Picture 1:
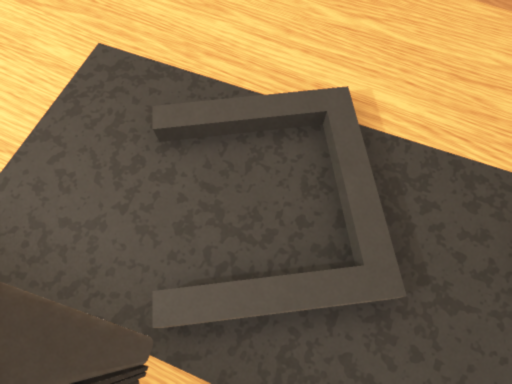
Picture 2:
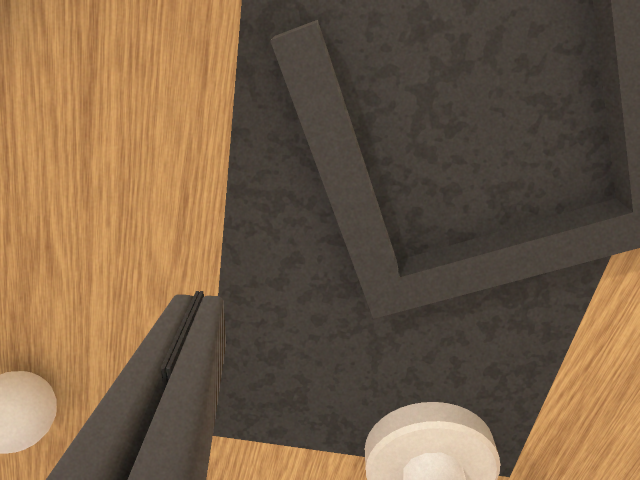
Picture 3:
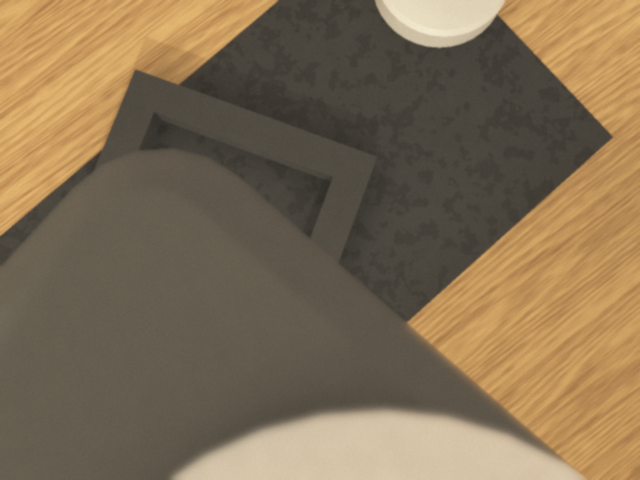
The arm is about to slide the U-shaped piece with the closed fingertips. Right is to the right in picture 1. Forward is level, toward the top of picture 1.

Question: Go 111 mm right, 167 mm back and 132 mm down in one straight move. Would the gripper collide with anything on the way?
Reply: No.
